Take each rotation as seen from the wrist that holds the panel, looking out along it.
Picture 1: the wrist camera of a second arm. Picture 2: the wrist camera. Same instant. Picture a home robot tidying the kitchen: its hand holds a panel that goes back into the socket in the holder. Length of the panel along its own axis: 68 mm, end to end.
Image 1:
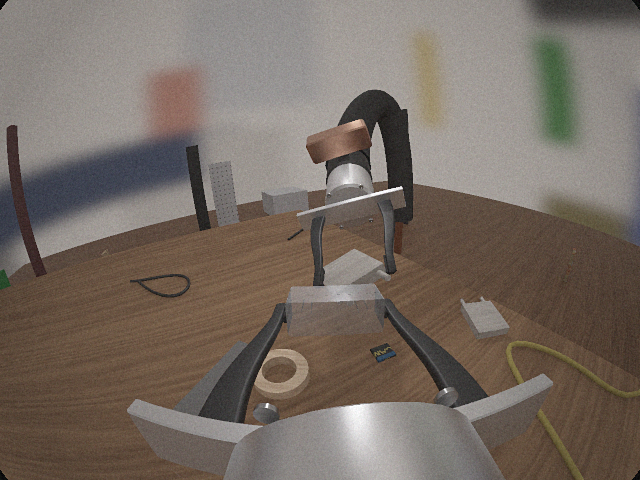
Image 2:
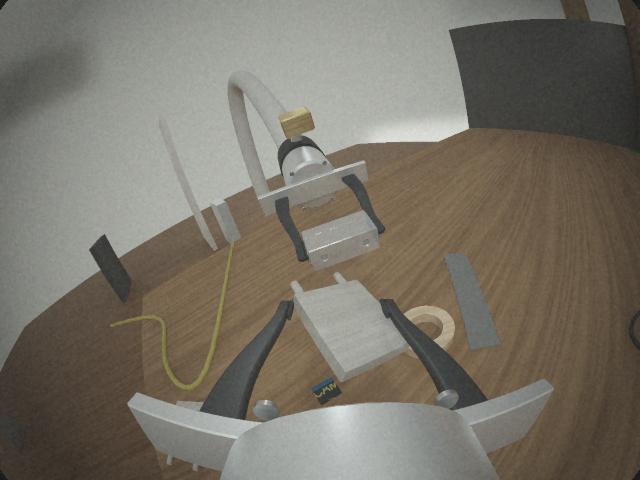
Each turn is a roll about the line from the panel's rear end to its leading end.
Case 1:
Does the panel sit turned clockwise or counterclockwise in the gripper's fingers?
clockwise
